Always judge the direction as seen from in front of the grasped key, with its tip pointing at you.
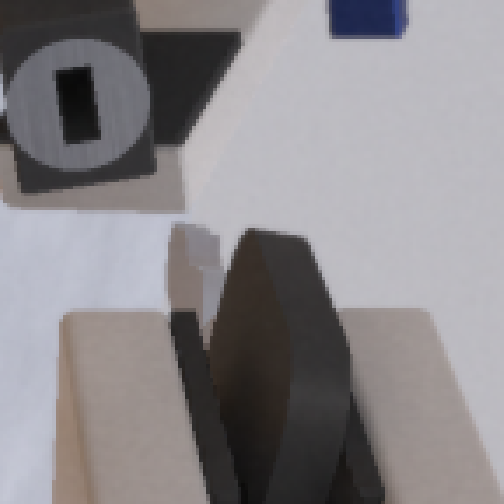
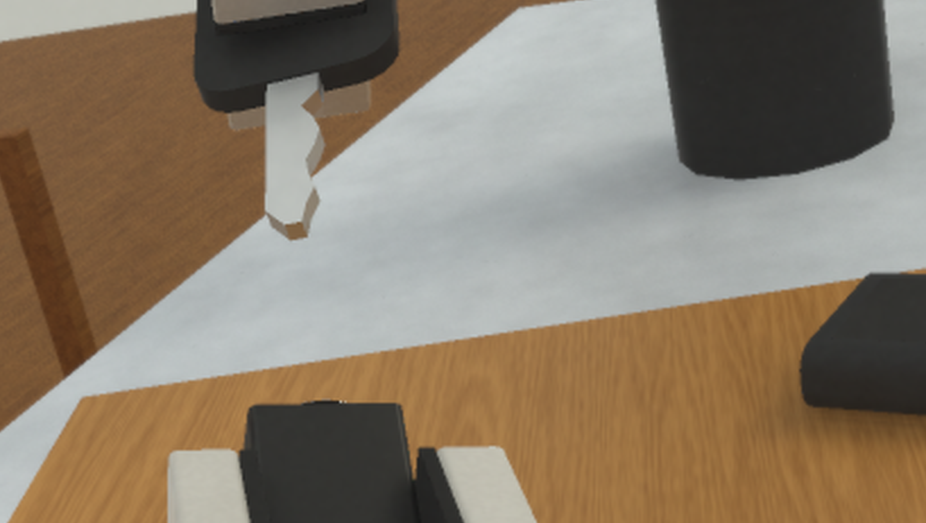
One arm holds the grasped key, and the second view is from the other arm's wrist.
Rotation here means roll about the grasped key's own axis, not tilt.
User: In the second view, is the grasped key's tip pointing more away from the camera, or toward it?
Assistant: Toward
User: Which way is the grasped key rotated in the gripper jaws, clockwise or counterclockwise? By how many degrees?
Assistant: Counterclockwise, 10°
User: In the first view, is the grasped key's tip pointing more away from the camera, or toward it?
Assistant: Away
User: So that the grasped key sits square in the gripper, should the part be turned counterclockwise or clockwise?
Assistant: Clockwise
